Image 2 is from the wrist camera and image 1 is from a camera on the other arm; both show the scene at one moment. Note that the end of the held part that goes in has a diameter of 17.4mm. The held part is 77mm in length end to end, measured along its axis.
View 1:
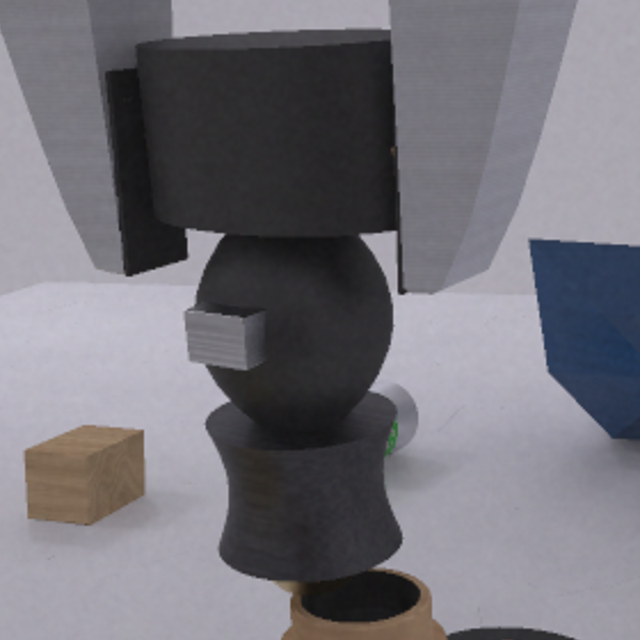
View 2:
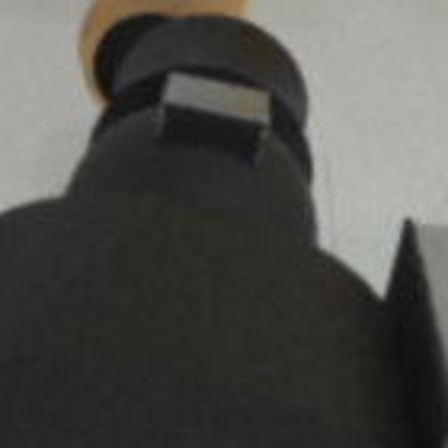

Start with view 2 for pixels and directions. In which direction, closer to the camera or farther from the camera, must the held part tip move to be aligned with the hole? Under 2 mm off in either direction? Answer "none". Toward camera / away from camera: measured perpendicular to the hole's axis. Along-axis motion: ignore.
none
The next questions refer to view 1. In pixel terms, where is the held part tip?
(313, 578)
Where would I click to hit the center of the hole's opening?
(360, 595)
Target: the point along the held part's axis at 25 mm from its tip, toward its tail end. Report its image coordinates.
(301, 421)
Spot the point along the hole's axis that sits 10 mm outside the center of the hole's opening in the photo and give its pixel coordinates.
(356, 532)
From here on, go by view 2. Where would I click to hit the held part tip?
(212, 90)
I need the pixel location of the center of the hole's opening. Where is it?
(151, 70)
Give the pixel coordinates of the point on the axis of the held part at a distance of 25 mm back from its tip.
(199, 169)
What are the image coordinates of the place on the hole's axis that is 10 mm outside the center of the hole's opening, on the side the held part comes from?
(143, 98)
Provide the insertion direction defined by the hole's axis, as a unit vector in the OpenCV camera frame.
[0.05, -0.47, 0.88]
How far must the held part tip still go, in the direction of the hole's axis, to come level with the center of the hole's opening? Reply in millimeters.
0.2 mm
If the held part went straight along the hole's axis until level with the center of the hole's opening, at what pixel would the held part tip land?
(213, 89)
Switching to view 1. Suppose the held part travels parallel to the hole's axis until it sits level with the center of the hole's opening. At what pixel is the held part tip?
(313, 580)
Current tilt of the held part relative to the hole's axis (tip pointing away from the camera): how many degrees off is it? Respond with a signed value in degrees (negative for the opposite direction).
1
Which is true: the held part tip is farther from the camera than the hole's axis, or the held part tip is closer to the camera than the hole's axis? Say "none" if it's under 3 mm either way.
farther
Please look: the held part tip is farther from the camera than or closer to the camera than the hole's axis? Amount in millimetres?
6.5 mm farther
